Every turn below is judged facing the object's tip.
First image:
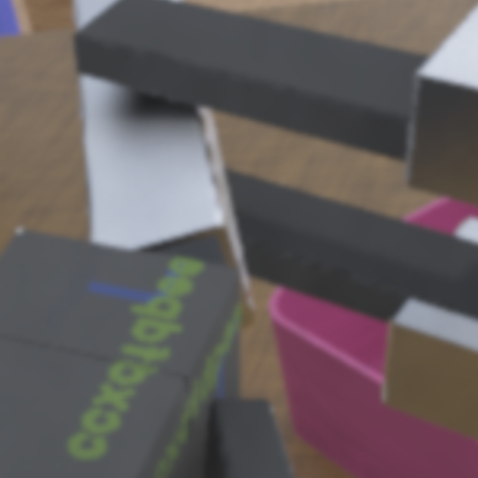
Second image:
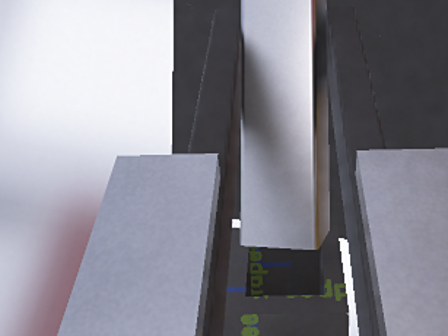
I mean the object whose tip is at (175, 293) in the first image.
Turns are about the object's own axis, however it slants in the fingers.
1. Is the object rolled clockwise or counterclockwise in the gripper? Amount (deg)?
counterclockwise, 13°
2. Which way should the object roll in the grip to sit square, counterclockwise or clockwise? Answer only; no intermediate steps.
clockwise
